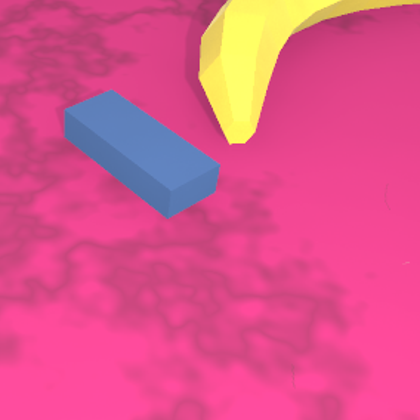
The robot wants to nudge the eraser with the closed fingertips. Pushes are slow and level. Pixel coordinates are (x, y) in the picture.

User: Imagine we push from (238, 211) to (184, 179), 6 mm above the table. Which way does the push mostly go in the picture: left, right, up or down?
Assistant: left

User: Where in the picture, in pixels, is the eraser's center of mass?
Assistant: (137, 149)

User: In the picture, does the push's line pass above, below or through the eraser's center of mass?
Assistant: Through it

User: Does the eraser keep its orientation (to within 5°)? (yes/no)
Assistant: yes
